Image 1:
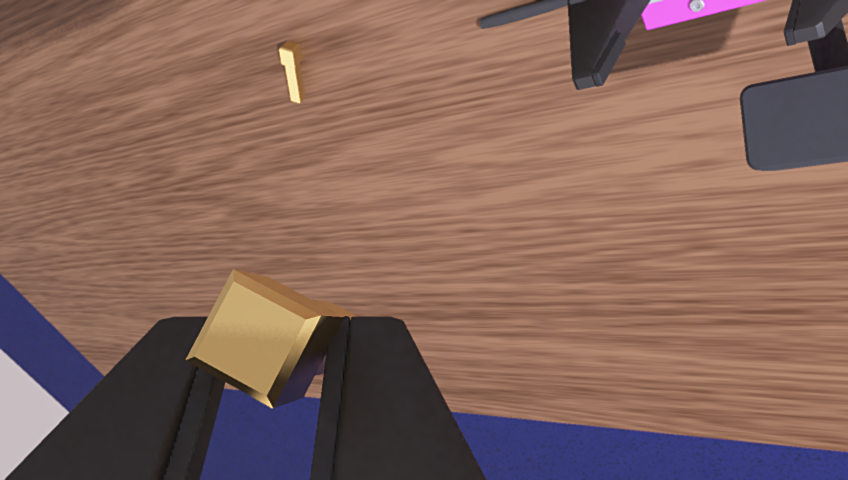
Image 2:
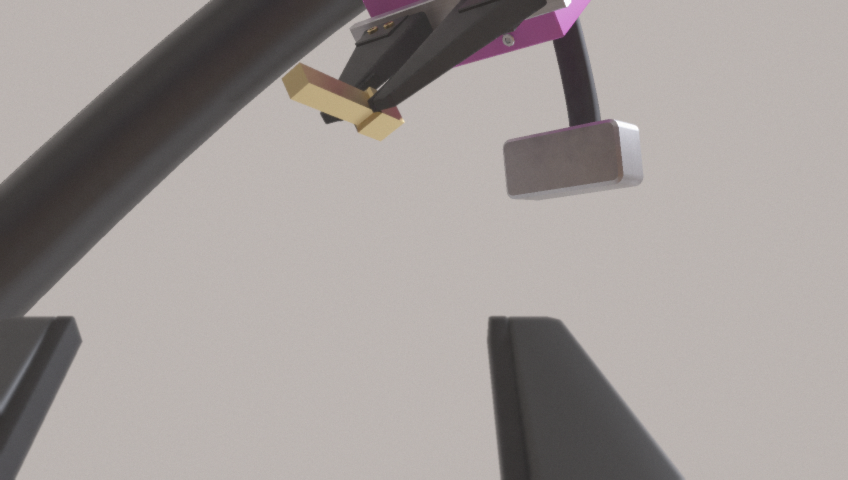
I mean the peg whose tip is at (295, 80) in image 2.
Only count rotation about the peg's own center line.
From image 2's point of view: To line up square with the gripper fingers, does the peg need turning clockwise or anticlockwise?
clockwise
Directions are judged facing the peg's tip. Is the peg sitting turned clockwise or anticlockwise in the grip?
anticlockwise
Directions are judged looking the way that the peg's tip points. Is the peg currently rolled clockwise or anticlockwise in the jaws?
clockwise
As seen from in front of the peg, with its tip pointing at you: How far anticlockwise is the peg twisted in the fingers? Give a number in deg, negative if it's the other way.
27
